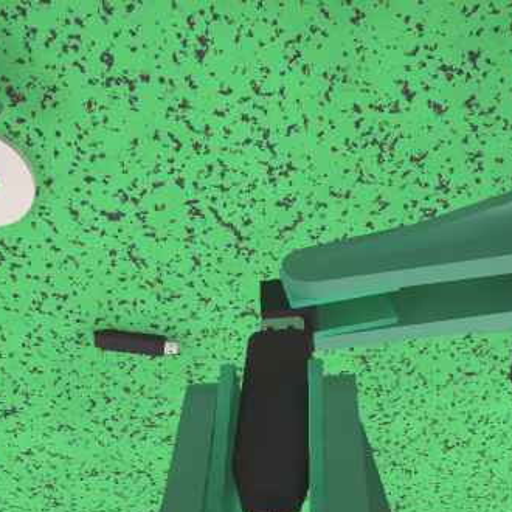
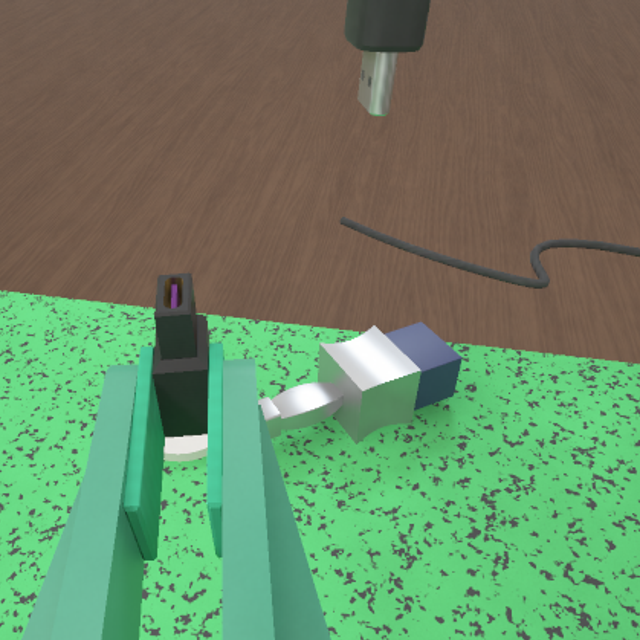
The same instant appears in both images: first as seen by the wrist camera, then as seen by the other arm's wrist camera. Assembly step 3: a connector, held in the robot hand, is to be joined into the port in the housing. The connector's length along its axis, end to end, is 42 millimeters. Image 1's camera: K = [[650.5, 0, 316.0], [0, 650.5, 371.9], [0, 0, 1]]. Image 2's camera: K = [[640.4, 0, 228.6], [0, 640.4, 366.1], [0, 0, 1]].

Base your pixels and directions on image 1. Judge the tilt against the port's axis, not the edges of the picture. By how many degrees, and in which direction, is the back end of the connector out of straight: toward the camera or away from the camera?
5°, toward the camera

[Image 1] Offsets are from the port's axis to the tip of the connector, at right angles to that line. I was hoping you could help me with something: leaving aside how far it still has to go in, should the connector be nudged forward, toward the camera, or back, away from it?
back

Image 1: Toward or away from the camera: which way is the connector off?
Toward the camera
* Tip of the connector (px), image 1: (282, 322)
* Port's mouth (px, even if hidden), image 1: (291, 347)
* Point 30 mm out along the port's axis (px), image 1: (297, 443)
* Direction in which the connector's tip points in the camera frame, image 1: [0.00, -0.63, 0.77]
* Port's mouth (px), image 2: (173, 292)
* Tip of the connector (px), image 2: (372, 107)
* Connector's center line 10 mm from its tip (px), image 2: (385, 14)
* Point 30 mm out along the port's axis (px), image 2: (140, 73)
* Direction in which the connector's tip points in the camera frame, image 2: [-0.01, 0.81, 0.58]
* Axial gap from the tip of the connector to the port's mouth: 23.9 mm
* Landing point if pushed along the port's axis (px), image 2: (361, 276)
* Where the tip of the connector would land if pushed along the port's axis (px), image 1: (278, 250)

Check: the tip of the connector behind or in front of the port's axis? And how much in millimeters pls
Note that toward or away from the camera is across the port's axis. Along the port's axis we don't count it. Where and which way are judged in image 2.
Behind, 1.7 mm

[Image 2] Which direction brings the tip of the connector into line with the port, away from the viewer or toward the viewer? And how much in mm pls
Toward, 1.7 mm
